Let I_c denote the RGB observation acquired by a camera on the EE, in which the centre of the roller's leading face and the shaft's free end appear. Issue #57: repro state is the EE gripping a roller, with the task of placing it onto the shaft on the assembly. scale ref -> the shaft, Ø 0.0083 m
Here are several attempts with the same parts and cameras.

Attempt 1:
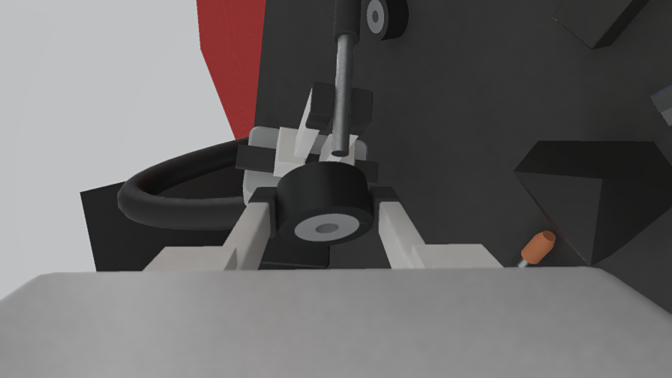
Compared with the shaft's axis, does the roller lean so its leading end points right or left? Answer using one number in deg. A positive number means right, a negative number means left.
-10
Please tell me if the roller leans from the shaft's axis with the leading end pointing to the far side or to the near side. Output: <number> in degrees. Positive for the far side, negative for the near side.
14
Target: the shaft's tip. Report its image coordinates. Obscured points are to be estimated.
[339, 153]
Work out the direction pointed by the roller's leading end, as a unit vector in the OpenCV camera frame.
[-0.12, -0.86, 0.50]
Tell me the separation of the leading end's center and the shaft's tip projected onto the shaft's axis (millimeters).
16.1

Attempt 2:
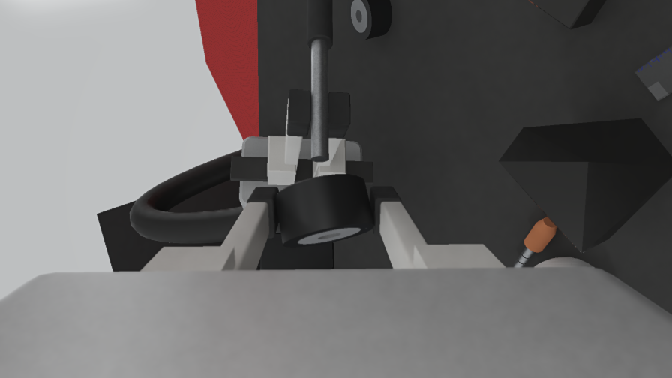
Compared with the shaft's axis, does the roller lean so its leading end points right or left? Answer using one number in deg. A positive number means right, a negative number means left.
-11
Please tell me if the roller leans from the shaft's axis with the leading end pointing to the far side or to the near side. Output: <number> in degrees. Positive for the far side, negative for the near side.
0
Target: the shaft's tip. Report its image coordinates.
[320, 159]
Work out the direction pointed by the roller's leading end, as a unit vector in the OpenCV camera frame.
[-0.20, -0.94, 0.27]
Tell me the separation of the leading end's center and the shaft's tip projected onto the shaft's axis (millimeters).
15.6

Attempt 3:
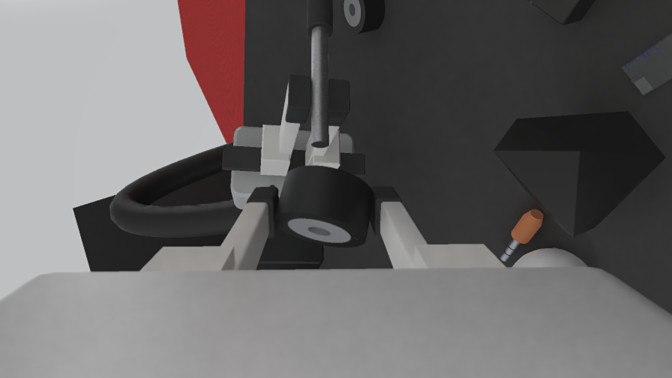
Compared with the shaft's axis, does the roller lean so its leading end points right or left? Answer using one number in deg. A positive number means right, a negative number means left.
13
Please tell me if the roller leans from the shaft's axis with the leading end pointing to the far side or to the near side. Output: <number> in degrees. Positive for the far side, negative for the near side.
8
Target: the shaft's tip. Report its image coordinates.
[320, 144]
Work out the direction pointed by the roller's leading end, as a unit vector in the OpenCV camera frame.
[0.21, -0.89, 0.41]
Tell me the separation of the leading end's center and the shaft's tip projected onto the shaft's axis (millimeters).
21.0

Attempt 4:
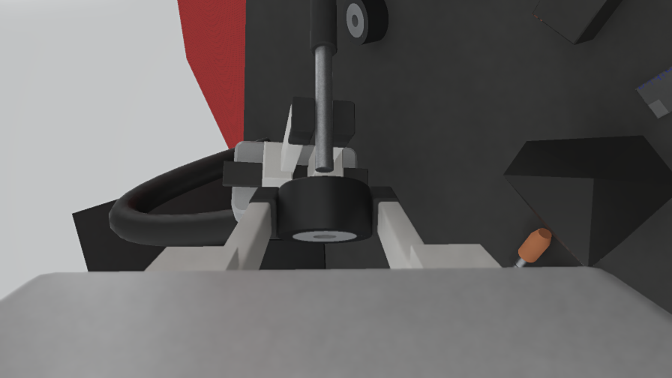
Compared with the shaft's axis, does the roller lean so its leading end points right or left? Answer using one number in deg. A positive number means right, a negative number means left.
0
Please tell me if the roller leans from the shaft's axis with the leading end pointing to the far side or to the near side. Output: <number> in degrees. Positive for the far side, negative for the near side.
0
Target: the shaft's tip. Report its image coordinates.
[324, 169]
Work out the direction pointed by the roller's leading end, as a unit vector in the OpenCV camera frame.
[-0.01, -0.96, 0.29]
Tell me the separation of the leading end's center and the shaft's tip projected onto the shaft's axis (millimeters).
9.0

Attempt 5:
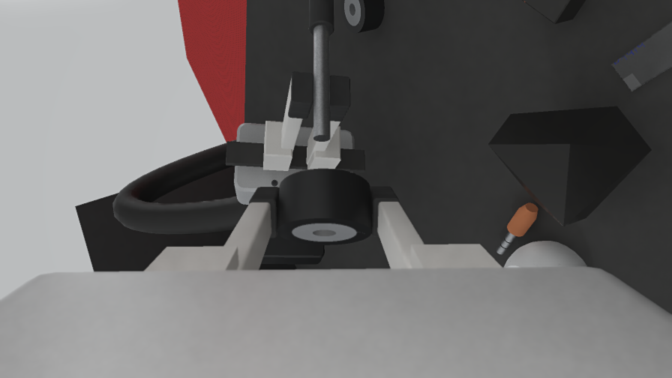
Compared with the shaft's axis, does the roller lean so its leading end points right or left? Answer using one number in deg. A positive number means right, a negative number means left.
1
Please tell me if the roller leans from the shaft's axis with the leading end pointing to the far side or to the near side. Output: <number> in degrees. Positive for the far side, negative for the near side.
6
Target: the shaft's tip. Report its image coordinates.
[321, 138]
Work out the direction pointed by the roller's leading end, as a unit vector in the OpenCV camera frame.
[0.00, -0.92, 0.40]
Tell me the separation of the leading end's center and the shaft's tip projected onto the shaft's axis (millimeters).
27.0
